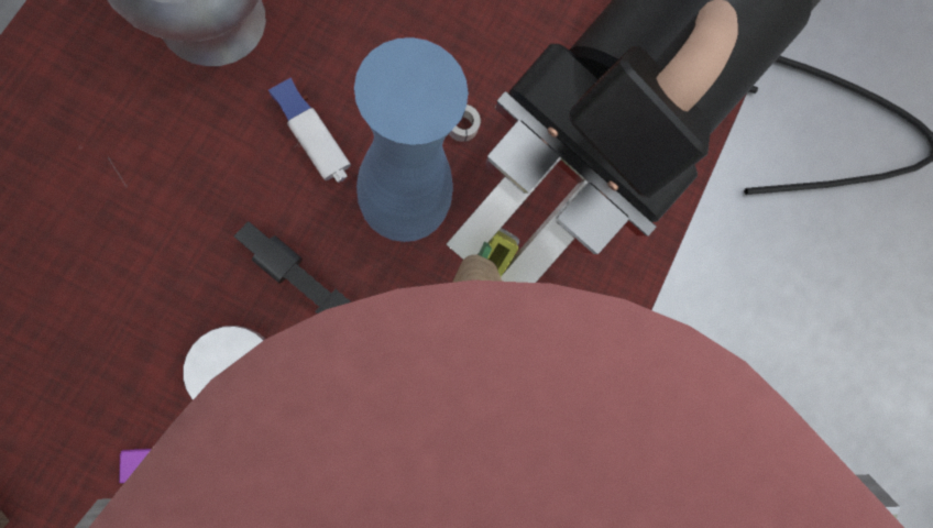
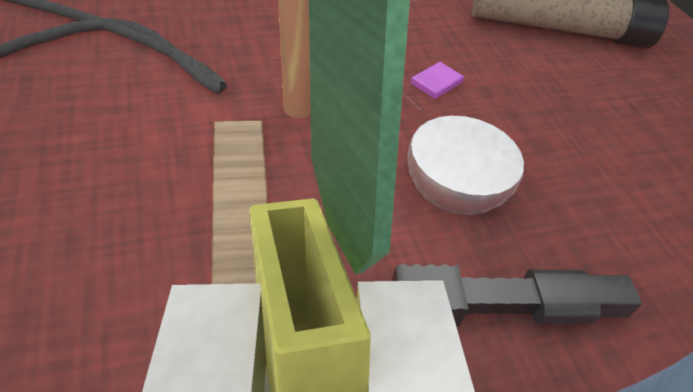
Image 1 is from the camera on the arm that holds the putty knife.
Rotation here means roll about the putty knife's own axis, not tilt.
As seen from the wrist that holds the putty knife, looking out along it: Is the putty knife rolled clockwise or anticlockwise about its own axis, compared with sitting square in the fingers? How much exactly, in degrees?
27 degrees clockwise
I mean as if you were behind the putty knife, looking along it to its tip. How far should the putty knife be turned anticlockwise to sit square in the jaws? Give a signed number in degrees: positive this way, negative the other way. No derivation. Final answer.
27
